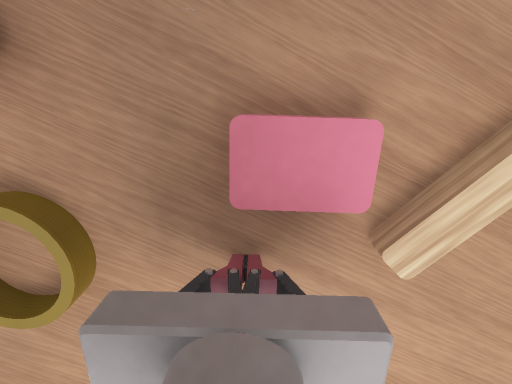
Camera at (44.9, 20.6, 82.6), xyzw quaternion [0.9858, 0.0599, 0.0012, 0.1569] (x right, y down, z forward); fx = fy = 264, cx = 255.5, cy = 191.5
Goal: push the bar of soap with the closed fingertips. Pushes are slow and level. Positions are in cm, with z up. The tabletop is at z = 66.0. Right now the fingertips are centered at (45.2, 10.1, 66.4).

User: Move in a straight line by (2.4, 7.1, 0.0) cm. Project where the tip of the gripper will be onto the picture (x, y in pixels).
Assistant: (296, 167)

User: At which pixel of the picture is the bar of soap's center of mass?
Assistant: (300, 162)

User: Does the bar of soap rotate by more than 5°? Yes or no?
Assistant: No
